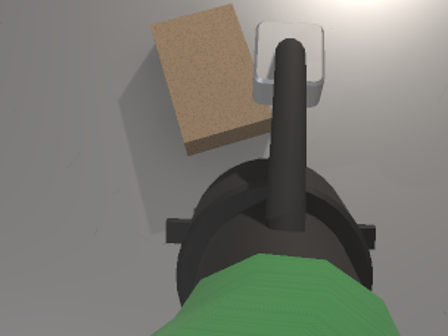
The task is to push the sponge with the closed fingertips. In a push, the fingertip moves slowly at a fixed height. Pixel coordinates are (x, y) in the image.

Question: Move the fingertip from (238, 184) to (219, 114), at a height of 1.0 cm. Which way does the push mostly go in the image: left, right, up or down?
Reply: up

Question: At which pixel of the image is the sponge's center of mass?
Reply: (210, 78)

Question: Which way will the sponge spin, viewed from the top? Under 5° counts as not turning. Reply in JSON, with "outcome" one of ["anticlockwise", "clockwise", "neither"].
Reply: {"outcome": "neither"}
